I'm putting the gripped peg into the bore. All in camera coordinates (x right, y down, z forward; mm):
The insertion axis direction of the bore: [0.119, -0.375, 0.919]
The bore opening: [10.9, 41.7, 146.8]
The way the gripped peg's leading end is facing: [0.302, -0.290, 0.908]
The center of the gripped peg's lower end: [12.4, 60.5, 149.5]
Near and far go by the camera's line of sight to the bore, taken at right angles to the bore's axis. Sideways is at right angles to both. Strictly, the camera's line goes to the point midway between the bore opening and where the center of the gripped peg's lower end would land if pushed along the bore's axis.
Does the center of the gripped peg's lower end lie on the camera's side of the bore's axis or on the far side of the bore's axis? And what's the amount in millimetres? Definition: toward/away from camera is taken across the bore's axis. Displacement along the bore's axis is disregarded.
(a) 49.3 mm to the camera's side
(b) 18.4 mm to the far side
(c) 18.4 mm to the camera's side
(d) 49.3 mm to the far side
b
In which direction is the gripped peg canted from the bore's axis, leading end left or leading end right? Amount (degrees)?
right, 11°
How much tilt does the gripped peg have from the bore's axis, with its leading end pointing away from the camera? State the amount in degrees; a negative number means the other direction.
4
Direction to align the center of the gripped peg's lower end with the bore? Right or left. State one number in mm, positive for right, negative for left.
-2.5
